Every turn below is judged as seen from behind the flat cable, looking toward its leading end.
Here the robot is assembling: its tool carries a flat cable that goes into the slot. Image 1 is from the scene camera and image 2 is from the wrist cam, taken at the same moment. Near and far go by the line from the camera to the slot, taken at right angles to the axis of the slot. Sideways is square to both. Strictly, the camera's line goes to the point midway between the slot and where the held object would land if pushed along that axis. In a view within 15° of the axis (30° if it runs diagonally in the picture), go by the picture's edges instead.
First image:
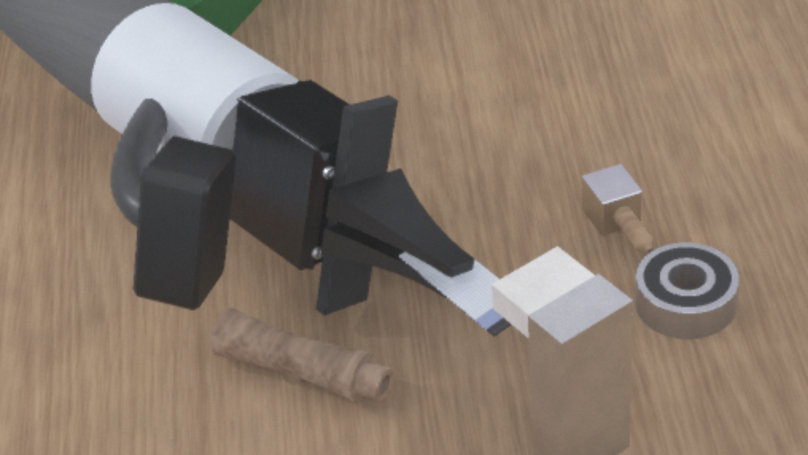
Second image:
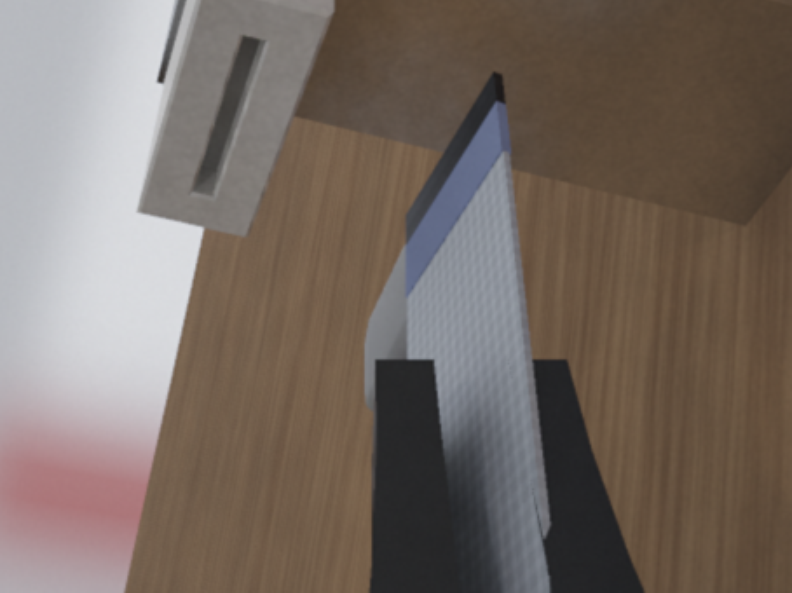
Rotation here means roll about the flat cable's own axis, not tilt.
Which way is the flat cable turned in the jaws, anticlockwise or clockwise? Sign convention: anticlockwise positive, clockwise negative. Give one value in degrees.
-21.3
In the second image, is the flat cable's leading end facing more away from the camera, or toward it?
away
